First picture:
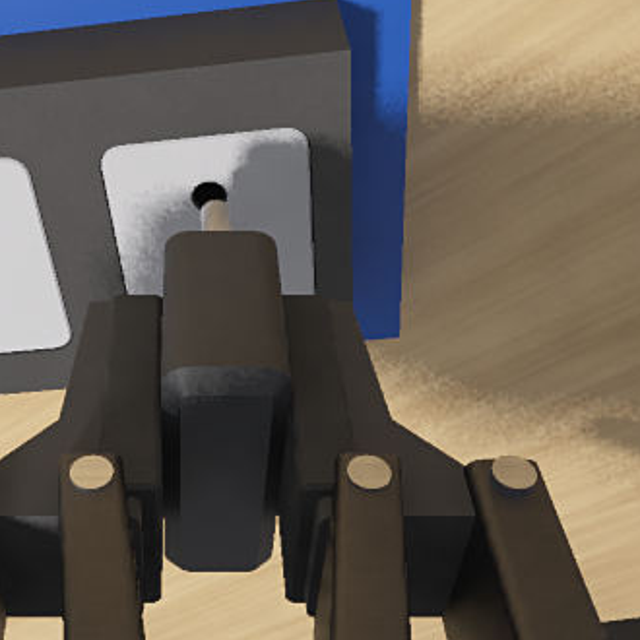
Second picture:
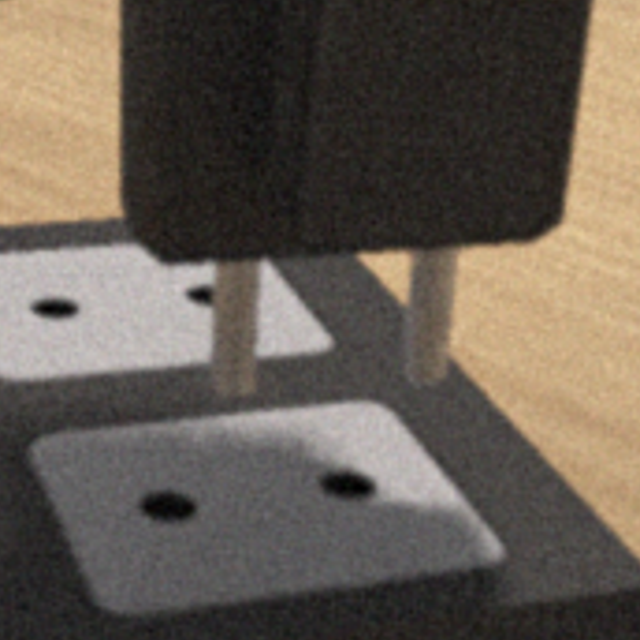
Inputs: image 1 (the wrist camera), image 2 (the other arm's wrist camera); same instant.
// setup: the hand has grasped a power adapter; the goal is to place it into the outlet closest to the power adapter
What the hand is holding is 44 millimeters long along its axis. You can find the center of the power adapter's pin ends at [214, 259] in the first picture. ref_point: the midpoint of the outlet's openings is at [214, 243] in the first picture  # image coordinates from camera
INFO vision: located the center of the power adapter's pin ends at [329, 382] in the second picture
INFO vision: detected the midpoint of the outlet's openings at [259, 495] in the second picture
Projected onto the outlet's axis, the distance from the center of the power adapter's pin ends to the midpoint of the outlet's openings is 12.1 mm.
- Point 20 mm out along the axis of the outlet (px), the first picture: [218, 322]
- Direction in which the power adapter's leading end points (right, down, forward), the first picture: [0.00, -0.69, 0.72]
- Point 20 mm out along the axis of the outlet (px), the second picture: [277, 312]
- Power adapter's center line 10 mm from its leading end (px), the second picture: [335, 288]
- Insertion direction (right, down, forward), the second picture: [-0.07, 0.86, 0.51]
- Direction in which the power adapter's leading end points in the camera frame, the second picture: [-0.03, 0.86, 0.51]
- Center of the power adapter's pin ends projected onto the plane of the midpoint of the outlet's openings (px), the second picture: [316, 489]
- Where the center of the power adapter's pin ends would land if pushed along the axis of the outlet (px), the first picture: [212, 214]
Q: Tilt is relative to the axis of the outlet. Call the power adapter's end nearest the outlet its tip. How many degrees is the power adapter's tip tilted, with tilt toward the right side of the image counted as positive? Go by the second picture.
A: 2°
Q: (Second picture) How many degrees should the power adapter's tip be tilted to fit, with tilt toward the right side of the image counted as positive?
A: -2°
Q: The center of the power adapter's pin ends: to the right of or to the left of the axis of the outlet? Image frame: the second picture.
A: Right
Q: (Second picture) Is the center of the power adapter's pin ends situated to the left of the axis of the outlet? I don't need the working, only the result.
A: No
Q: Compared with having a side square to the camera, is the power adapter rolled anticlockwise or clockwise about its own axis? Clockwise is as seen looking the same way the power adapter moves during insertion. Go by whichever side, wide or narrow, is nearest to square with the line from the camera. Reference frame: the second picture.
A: Anticlockwise
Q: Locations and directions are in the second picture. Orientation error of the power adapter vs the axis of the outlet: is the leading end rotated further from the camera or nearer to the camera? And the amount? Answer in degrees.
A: Further, 1°
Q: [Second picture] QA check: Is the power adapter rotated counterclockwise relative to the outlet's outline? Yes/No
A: No
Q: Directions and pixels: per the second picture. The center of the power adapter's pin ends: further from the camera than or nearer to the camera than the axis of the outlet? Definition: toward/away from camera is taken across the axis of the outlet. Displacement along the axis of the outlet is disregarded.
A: Further
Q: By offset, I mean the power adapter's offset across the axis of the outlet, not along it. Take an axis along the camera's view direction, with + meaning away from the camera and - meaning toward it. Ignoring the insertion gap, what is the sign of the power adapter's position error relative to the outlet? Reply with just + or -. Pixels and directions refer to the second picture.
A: +
